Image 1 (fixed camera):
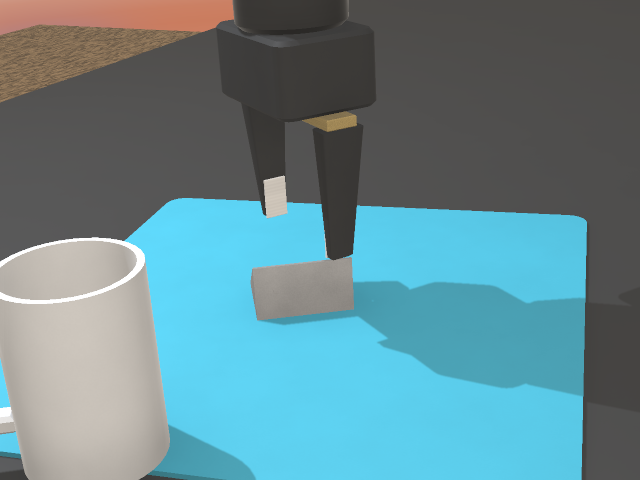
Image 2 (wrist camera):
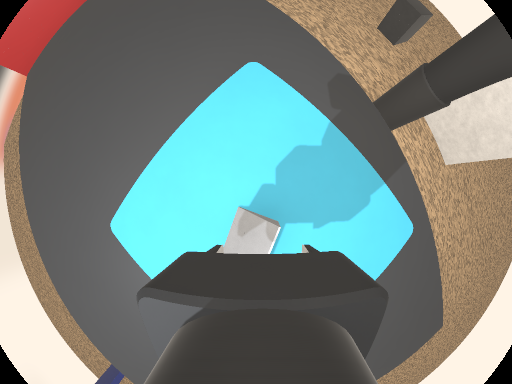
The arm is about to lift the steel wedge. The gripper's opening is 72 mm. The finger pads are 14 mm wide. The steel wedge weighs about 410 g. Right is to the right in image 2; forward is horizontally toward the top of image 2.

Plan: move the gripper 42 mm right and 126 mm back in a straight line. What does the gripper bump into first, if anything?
The mug
